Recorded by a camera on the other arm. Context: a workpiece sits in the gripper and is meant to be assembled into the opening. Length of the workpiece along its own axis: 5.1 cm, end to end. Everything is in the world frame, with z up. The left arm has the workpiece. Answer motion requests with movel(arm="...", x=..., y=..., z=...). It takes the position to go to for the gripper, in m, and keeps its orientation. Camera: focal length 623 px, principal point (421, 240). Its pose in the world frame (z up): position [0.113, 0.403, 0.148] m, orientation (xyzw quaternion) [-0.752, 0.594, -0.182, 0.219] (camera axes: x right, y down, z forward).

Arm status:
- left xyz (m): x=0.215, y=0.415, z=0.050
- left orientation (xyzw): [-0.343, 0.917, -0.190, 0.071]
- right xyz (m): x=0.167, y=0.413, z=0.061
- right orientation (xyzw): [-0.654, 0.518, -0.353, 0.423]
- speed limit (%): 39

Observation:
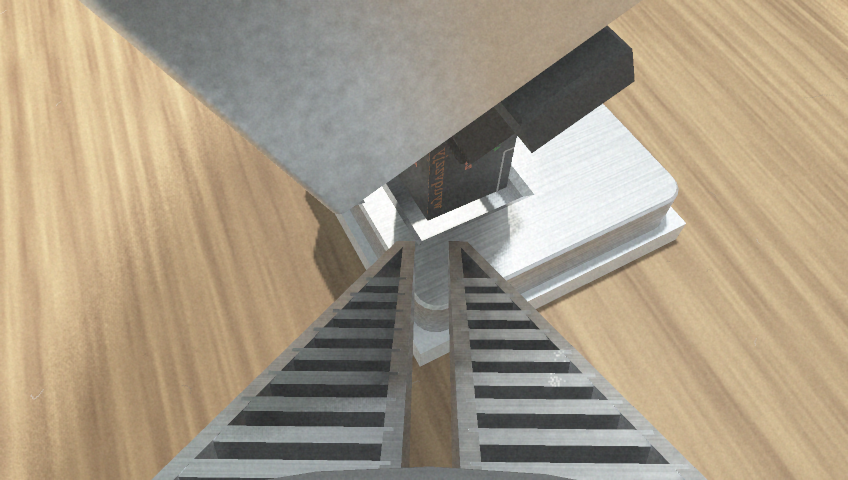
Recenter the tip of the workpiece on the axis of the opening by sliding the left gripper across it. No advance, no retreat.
movel(arm="left", x=0.215, y=0.415, z=0.050)
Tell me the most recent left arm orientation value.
[-0.343, 0.917, -0.190, 0.071]
